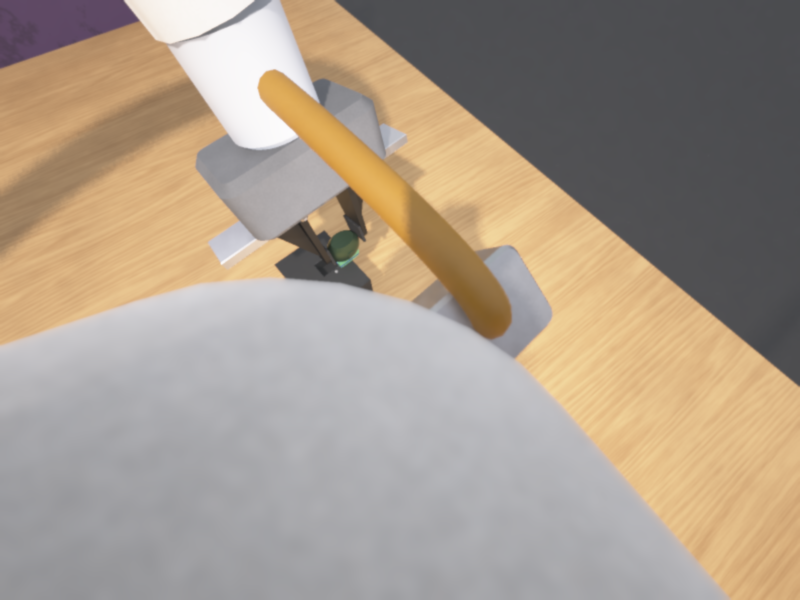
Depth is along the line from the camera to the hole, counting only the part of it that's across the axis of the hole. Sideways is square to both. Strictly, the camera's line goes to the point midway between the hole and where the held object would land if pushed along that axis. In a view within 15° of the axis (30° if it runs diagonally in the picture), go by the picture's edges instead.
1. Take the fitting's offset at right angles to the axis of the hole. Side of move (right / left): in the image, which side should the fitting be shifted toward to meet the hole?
Left
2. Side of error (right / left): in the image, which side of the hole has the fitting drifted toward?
Right
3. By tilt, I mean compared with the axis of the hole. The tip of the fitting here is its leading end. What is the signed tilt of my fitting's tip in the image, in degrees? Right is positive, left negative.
-3°
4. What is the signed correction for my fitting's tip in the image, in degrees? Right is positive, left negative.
3°
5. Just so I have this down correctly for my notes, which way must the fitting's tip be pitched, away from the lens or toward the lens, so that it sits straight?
Toward
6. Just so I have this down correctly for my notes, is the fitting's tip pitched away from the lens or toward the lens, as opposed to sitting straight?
Away
